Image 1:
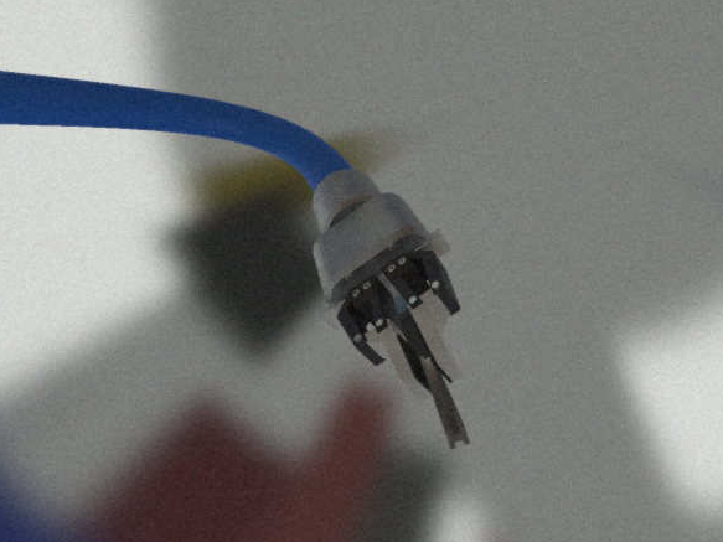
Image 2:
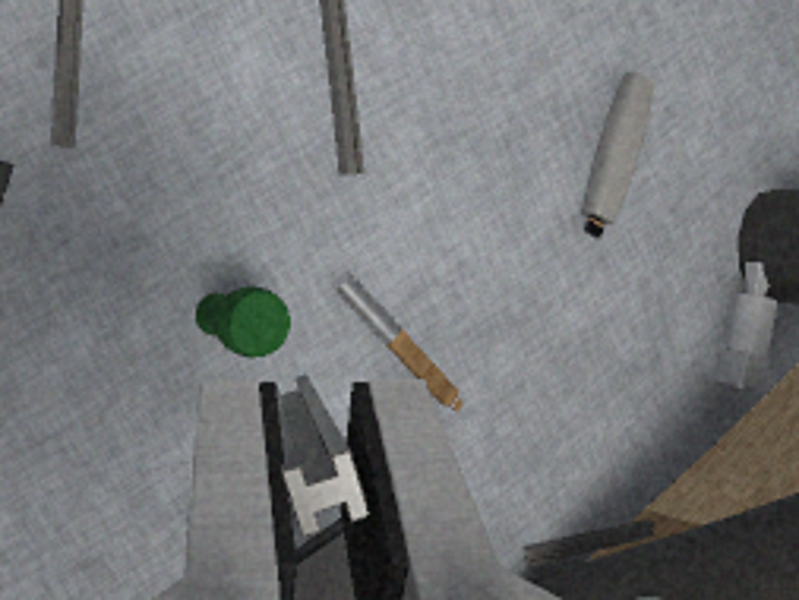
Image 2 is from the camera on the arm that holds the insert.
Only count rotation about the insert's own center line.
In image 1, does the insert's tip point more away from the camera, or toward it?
Toward
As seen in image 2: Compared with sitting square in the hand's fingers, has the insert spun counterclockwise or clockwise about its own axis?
Counterclockwise
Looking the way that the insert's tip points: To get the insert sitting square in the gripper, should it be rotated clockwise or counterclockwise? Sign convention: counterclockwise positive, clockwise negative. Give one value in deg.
-18
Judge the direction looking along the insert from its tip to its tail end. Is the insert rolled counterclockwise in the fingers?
No
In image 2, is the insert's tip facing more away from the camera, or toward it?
Away
